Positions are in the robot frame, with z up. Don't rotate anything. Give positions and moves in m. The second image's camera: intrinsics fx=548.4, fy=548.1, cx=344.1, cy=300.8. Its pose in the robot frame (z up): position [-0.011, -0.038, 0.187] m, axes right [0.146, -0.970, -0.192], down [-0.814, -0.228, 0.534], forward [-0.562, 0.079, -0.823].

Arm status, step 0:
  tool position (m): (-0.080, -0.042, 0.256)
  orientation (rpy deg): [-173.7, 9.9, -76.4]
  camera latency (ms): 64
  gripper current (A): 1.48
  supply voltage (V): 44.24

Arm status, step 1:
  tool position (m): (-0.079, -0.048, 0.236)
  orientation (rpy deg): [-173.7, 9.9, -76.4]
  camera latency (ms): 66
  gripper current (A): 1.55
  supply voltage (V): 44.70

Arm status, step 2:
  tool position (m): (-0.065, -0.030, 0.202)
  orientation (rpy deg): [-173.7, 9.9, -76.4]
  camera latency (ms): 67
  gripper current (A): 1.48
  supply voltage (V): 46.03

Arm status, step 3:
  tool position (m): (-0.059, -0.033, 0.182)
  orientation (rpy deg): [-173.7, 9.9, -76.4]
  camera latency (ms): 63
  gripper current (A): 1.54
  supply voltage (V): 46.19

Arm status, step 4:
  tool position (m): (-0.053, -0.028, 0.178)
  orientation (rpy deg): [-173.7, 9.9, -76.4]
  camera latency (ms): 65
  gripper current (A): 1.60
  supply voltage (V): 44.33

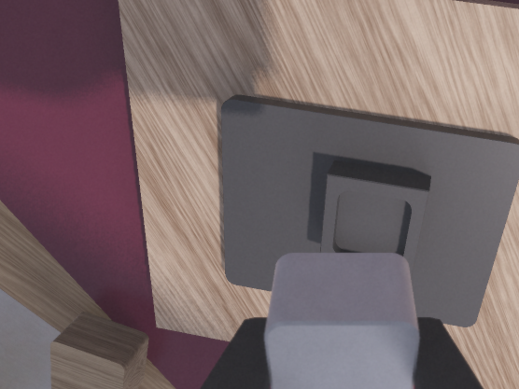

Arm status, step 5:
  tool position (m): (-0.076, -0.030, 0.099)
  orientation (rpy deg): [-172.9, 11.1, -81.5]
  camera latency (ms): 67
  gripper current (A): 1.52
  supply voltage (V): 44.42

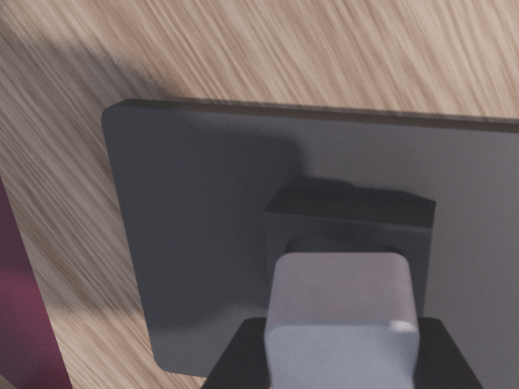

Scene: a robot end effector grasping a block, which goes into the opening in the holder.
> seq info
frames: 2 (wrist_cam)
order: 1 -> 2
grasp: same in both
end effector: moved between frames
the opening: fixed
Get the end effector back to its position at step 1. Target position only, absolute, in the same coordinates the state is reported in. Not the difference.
(-0.079, -0.048, 0.236)
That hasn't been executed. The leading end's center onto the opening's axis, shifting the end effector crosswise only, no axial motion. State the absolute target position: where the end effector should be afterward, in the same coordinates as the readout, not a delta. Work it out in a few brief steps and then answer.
Now at (-0.076, -0.030, 0.099)
Move by (-0.005, 0.001, 0.000)
x: -0.076 - 0.005 = -0.081
y: -0.030 + 0.001 = -0.029
z: 0.099 + 0.000 = 0.099
Answer: (-0.081, -0.029, 0.099)
